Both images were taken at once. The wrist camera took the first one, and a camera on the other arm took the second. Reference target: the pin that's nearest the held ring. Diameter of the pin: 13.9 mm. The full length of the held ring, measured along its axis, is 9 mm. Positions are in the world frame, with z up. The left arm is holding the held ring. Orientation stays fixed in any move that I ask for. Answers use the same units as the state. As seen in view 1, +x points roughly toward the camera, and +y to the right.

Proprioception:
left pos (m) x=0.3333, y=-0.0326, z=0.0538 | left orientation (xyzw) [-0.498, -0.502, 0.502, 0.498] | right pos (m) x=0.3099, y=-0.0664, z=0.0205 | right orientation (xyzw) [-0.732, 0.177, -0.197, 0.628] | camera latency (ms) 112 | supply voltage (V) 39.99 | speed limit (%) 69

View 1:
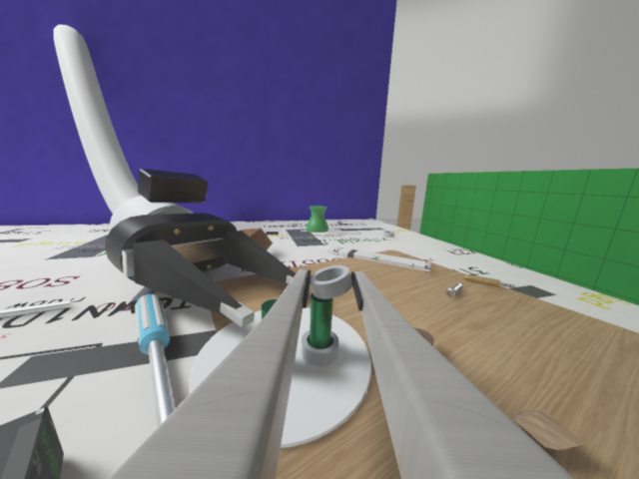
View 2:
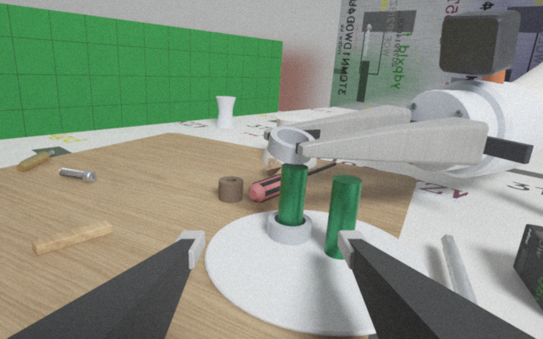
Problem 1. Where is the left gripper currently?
x=0.3333, y=-0.0326, z=0.0538
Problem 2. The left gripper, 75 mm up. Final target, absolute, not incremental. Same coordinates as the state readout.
x=0.3333, y=-0.0326, z=0.1288
